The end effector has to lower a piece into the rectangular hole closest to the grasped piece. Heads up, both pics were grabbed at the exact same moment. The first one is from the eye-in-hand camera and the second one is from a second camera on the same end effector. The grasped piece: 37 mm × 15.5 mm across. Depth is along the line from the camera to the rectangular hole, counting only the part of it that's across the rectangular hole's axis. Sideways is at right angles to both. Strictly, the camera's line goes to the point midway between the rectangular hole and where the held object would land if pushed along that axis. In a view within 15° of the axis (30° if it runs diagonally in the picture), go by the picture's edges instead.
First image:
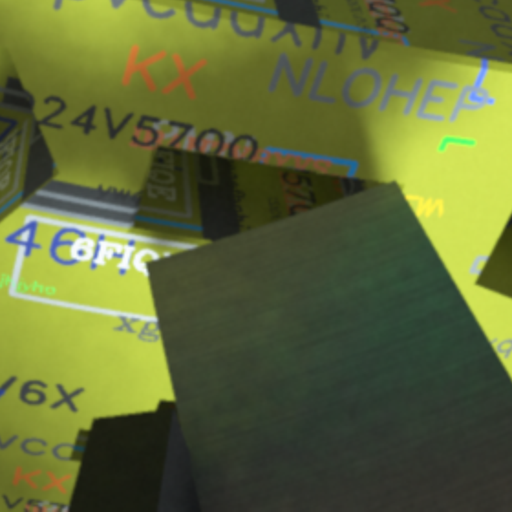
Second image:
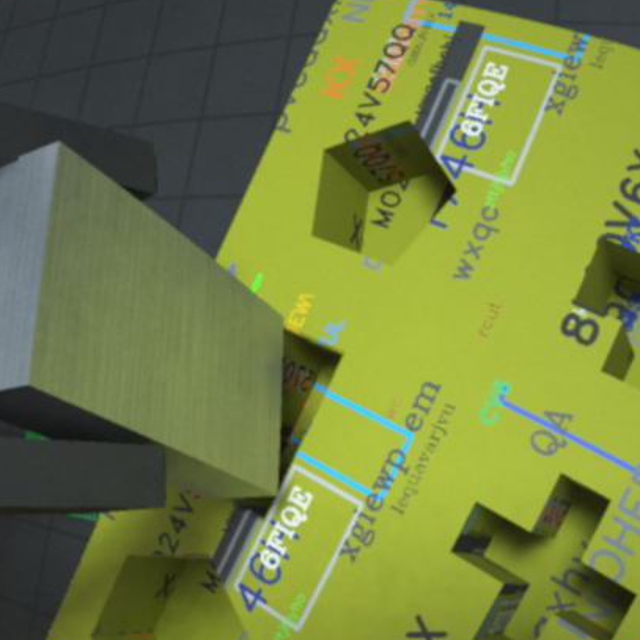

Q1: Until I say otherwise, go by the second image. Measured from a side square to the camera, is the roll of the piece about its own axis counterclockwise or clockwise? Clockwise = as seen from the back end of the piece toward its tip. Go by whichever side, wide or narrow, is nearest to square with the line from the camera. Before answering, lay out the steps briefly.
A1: Across its tip, its midline runs from [242, 497] to [250, 322]
Square to the camera, that would run from [199, 485] to [293, 328]
So it's rolled about 33° counterclockwise
Answer: Counterclockwise
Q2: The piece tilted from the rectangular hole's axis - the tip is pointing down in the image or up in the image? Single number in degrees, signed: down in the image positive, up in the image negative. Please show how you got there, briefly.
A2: Tip at [246, 407]
50 mm back along its center line: [91, 316]
If it were straight, that would be at [80, 352]
The difference has a component of 37.4 px up in the image
At about 6.43 px/mm, that's 37.4 / 6.43 = 5.8 mm
Its back end leans asin(5.8 / 50) = 7° that way, so its tip points down in the image
Answer: 7
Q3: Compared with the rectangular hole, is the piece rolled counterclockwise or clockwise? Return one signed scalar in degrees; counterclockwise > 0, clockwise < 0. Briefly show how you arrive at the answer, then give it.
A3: Across its tip, its midline runs from [242, 497] to [250, 322]
Matched to the rectangular hole, that would run from [202, 487] to [290, 326]
So it's rolled about 30° counterclockwise
Answer: 30
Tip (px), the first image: [283, 259]
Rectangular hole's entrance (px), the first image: [266, 211]
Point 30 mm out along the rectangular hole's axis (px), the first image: [294, 352]
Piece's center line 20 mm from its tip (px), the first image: [321, 357]
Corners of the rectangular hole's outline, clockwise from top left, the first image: [157, 147], [399, 186], [364, 264], [132, 230]
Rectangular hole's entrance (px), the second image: [271, 420]
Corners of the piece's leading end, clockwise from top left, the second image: [217, 327], [283, 316], [277, 495], [208, 499]
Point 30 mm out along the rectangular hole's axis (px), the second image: [191, 394]
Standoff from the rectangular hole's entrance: 11.2 mm
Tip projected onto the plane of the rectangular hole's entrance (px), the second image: [273, 416]
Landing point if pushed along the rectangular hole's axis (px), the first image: [273, 211]
